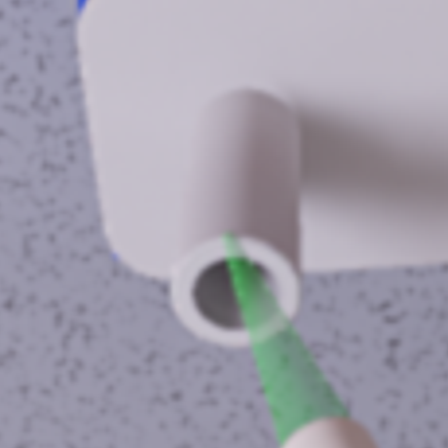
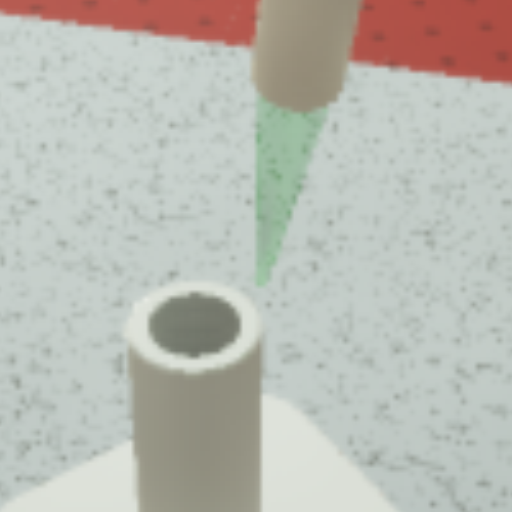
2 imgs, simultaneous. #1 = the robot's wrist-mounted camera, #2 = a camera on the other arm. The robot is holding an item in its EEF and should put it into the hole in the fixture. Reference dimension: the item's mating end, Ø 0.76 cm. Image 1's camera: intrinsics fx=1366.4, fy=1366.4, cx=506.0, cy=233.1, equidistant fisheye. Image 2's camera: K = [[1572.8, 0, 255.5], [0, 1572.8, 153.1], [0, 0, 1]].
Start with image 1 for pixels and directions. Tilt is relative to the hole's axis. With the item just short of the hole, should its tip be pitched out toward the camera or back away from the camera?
Back away from the camera
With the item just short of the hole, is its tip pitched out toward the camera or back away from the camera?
Out toward the camera
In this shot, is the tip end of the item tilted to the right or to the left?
It's tilted to the left.
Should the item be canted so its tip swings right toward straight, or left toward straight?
Right
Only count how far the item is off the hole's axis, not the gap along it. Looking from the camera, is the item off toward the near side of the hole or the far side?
Near side
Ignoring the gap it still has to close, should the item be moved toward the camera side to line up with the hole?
No
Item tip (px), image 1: (228, 236)
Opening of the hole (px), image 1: (236, 294)
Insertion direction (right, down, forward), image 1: [-0.14, -0.52, 0.84]
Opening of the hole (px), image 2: (194, 324)
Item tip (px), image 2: (261, 280)
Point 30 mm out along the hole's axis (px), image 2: (188, 112)
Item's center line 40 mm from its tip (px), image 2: (300, 58)
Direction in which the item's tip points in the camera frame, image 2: [-0.09, 0.61, 0.79]
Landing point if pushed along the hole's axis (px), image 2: (261, 293)
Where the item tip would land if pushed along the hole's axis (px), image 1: (229, 227)
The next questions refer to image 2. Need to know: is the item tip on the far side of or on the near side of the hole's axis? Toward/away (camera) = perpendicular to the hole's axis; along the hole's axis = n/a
Far side
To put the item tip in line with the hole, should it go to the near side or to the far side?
Near side
